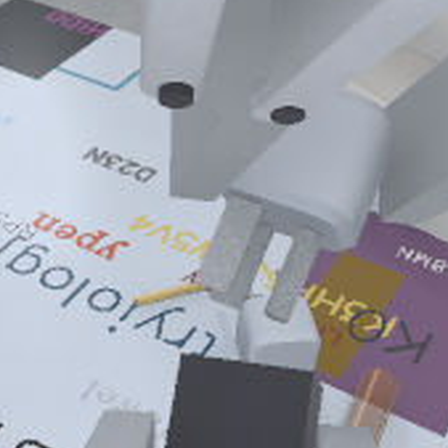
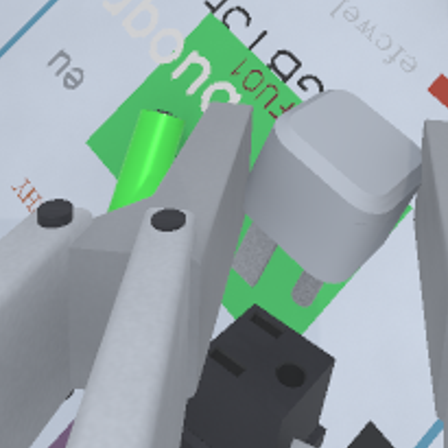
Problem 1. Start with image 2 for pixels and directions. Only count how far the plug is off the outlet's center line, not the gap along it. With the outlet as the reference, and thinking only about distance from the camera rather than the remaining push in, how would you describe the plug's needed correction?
Closer to the camera
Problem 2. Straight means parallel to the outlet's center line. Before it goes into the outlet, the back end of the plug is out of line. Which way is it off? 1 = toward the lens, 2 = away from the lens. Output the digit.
1
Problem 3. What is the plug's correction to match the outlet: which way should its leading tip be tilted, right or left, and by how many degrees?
Right, 12 degrees
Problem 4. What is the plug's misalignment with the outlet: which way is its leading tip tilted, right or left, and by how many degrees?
Left, 12 degrees
